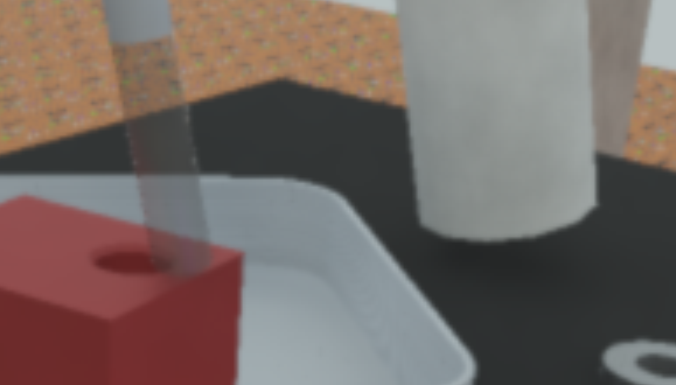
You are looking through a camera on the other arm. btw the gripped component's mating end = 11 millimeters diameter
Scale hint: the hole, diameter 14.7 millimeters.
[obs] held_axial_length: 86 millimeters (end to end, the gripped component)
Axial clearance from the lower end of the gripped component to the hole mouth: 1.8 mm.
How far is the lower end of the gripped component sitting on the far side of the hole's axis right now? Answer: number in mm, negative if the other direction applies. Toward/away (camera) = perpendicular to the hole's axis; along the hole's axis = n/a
-7.2

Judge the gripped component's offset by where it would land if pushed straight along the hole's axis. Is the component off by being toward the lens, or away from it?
Toward the lens, 7.2 mm.

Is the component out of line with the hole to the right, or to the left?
right

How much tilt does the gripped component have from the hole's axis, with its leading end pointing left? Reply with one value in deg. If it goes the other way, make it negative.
-12

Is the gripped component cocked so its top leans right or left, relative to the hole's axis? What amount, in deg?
12° left

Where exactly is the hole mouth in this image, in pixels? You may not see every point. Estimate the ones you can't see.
(133, 258)

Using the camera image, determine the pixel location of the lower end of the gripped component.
(183, 265)

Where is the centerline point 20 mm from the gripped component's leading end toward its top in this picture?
(164, 161)

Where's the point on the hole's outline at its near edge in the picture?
(132, 272)

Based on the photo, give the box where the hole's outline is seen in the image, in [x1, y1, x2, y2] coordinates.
[94, 245, 172, 272]

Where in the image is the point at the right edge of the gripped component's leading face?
(210, 261)

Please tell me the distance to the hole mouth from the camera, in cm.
28.7 cm

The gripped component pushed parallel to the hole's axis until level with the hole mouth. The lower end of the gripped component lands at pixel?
(183, 274)

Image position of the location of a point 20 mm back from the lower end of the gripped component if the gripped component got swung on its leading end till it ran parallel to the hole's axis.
(187, 159)

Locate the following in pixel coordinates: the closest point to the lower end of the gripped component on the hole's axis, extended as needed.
(133, 249)
